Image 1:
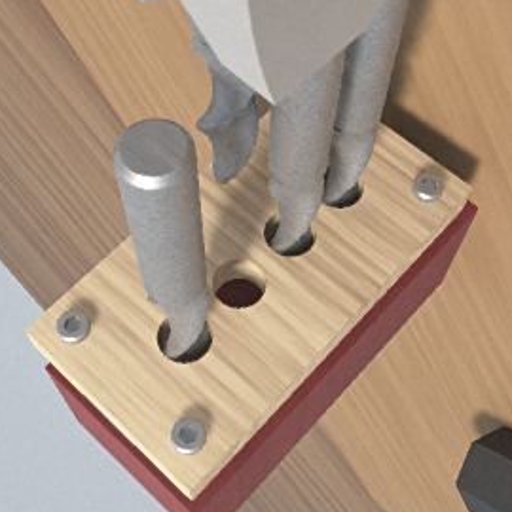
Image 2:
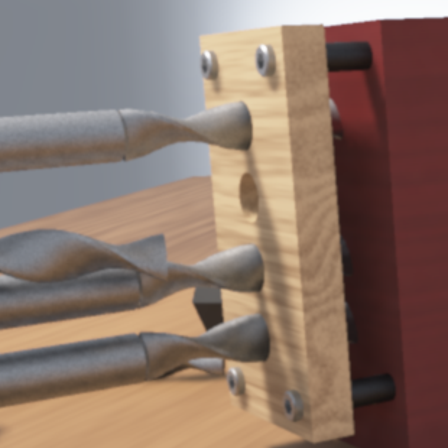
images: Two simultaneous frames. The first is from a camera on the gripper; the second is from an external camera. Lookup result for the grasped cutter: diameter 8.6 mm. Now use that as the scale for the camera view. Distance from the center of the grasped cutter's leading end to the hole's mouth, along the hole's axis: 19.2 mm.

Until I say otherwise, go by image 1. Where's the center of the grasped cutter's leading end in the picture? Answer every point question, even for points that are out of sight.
(226,157)
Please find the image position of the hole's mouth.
(239,283)
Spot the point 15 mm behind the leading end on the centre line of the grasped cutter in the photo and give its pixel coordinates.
(227,115)
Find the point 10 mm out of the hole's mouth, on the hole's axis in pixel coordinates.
(238,256)
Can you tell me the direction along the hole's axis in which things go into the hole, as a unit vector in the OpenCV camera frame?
[0.00, 0.47, 0.88]
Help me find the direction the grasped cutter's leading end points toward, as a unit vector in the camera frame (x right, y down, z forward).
[-0.03, 0.29, 0.96]
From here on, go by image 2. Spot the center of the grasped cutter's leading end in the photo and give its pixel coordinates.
(164,257)
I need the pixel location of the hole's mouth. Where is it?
(248,197)
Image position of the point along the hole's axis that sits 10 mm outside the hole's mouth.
(194,203)
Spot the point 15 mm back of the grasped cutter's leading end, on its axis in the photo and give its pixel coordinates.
(68,256)
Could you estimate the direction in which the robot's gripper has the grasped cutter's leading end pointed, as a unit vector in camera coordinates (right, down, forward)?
[0.91, 0.01, 0.41]
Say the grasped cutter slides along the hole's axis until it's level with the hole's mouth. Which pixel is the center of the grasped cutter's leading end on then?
(273,243)
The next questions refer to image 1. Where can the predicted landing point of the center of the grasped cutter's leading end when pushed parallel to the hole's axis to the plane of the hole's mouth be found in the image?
(228,219)
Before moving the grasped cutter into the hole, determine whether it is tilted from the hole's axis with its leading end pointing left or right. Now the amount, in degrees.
1.3° left
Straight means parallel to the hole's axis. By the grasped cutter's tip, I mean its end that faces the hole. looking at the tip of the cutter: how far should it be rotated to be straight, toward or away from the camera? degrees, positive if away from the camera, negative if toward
-10.8°
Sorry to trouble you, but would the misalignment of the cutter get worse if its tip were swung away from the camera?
Yes
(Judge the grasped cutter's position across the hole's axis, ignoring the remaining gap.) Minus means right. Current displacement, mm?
1.5 mm
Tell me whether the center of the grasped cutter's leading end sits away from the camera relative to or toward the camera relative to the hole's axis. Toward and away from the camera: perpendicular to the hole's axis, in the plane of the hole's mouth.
away
